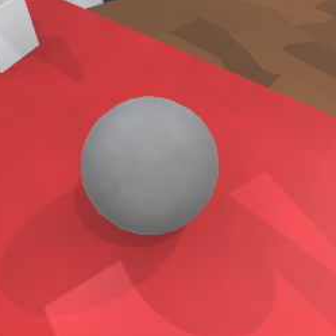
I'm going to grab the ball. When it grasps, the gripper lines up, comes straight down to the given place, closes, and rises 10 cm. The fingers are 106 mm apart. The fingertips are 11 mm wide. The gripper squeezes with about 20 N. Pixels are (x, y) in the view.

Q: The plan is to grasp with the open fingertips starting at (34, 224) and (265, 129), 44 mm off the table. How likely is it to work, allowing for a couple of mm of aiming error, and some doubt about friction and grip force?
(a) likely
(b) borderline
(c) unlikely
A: b
